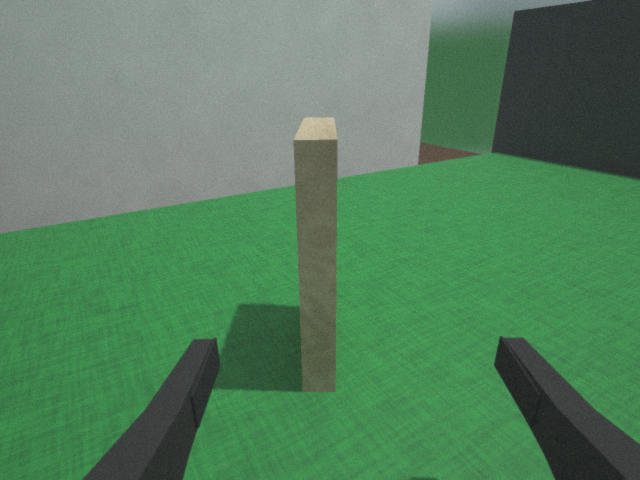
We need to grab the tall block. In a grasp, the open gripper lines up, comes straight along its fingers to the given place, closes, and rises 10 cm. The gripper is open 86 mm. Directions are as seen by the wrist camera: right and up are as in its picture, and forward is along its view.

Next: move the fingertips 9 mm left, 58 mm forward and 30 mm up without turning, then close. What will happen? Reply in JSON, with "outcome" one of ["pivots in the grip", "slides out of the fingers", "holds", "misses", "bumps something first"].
{"outcome": "holds"}

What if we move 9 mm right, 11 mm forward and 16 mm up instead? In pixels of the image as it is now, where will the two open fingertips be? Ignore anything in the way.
[252, 294] and [507, 293]

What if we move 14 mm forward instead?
[229, 340] and [478, 339]

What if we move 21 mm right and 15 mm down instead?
[287, 398] and [565, 398]

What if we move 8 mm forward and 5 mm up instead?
[224, 329] and [485, 328]
